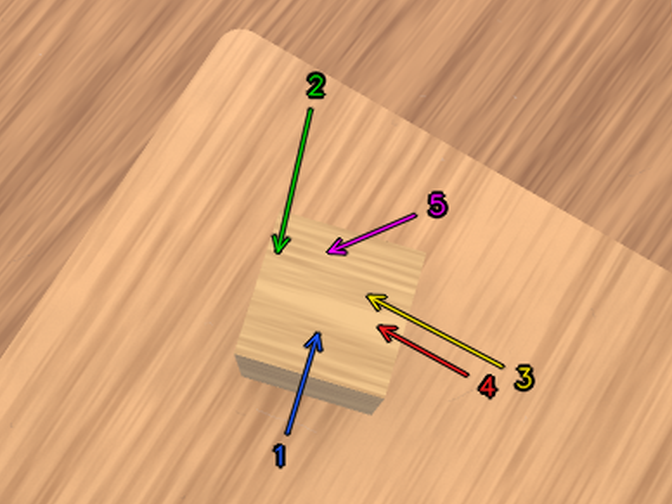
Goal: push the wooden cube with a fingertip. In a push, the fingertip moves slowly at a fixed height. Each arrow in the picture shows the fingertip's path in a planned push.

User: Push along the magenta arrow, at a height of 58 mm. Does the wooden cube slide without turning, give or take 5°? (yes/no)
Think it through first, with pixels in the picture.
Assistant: The push goes from [414, 215] to [329, 251].
In the picture, it goes mostly left.
The center of mass is at [328, 318]. Projected to the push's height, it's at [330, 305].
The push's line passes above the center of mass.
Pushing left, above the center of mass, turns it counterclockwise.
Answer: no
